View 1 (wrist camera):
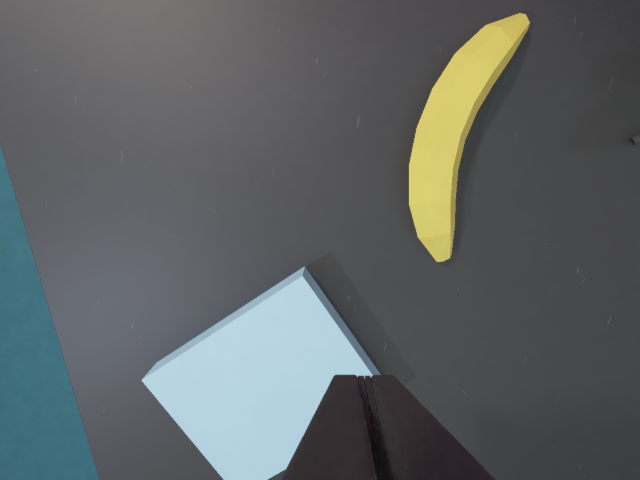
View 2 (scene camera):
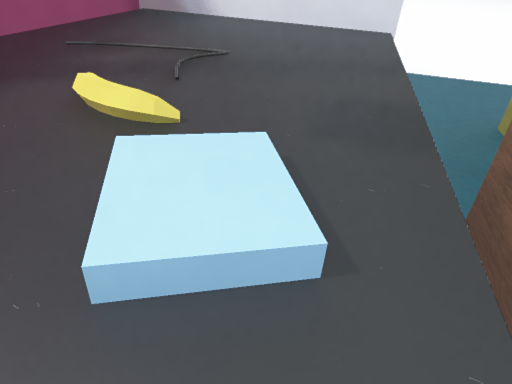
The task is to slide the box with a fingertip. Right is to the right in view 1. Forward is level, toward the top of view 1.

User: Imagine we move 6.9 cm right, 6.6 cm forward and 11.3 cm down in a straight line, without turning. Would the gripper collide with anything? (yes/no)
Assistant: no
